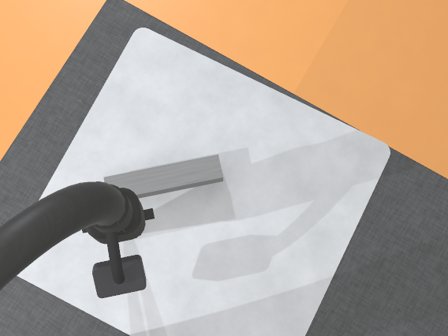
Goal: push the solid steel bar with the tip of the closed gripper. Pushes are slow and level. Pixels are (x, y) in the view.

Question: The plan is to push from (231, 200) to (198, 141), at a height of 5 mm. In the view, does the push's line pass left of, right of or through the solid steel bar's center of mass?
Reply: Right of it

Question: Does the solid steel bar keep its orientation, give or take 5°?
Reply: No
